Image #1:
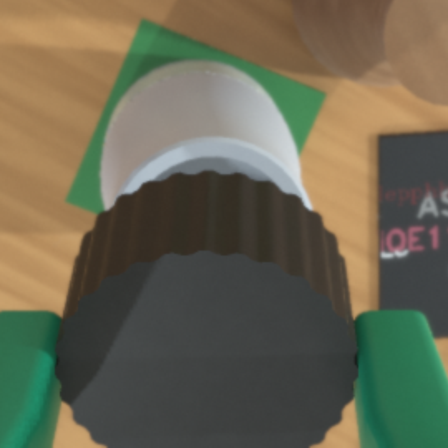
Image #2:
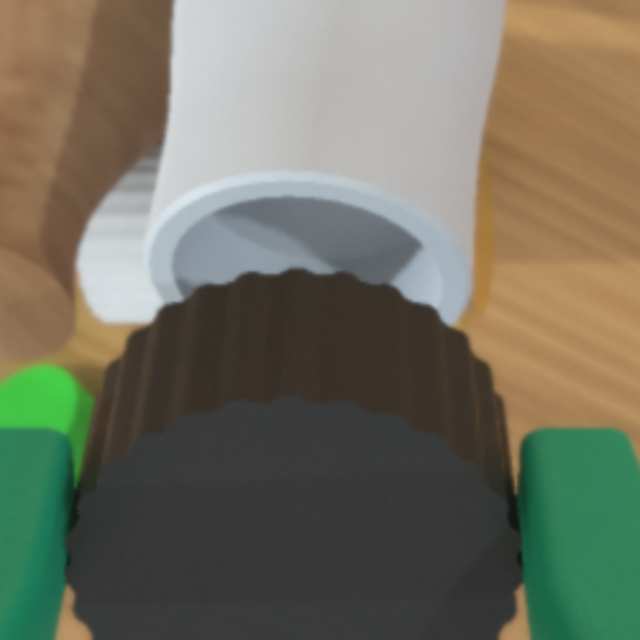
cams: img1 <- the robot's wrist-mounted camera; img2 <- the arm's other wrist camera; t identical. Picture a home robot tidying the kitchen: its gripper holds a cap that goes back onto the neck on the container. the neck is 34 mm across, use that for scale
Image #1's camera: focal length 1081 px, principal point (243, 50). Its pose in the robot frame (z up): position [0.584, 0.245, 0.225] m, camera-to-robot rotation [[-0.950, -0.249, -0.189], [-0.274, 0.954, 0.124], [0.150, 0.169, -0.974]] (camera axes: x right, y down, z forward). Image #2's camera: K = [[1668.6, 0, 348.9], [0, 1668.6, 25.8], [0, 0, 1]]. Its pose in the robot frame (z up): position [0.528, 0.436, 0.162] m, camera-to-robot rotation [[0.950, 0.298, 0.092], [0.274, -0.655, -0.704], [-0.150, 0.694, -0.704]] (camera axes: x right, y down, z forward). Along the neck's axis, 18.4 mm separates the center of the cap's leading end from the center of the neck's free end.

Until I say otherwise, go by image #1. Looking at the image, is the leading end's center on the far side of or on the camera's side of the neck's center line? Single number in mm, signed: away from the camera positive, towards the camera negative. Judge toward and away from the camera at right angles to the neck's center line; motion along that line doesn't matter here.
0.3
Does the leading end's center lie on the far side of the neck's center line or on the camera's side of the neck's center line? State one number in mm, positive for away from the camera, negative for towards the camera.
0.3
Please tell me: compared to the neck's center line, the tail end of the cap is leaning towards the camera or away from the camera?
Away
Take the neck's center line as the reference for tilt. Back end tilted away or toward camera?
away
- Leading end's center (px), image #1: (210, 284)
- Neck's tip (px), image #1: (211, 241)
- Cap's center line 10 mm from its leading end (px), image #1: (208, 332)
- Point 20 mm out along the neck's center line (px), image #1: (219, 285)
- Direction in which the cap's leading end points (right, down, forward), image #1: [0.00, -0.46, 0.89]
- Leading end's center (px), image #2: (299, 438)
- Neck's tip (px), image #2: (306, 280)
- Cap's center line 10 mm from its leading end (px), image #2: (296, 513)
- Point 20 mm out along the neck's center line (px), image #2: (285, 455)
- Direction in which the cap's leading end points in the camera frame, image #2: [0.00, -0.46, 0.89]
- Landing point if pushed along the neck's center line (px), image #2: (318, 278)
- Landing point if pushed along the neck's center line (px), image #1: (204, 244)
